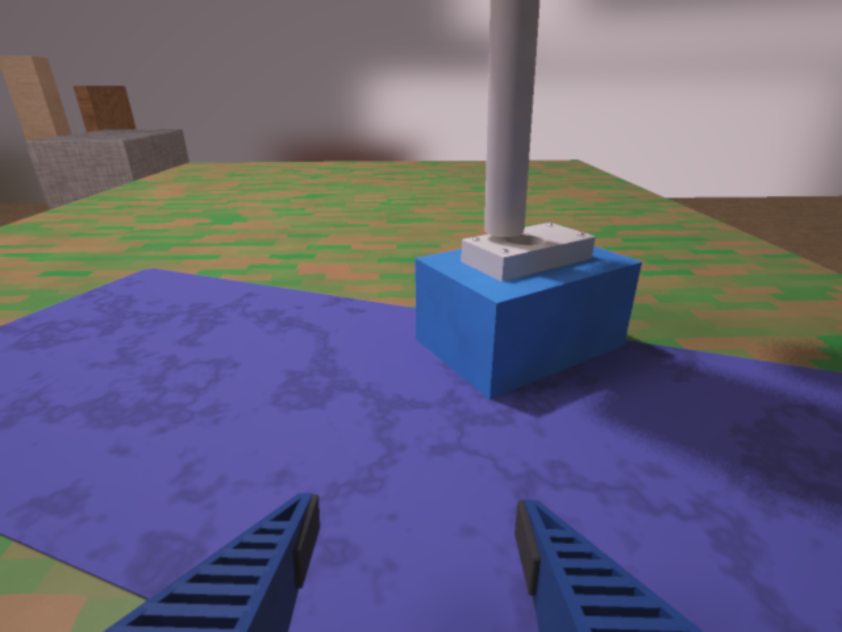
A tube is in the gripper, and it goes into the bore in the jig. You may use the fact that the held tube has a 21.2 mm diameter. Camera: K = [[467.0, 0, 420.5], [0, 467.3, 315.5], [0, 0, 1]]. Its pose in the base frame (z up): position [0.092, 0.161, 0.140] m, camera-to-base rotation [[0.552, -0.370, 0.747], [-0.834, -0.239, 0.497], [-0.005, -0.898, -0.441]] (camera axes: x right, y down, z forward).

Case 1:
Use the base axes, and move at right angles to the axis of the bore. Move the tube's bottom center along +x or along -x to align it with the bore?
+x
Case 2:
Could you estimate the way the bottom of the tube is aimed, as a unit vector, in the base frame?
[0.07, 0.00, -1.00]
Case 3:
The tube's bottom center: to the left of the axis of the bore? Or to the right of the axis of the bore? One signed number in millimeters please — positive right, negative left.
-11.1
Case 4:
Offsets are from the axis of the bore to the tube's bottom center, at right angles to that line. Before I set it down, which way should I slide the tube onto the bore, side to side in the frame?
Right
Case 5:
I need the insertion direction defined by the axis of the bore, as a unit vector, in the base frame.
[0.00, 0.00, -1.00]
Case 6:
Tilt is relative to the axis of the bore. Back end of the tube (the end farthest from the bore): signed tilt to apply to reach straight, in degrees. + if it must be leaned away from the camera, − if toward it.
4°
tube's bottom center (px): (504, 230)
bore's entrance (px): (524, 238)
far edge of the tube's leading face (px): (505, 223)
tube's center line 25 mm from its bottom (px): (506, 183)
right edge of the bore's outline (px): (544, 239)
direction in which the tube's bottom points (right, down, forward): [0.04, 0.87, 0.49]
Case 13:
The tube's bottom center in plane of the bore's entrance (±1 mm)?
no
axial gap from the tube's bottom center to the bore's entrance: 4.8 mm
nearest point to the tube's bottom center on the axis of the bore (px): (525, 230)
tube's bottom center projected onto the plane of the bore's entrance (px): (503, 238)
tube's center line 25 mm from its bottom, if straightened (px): (507, 182)
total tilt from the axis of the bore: 4°
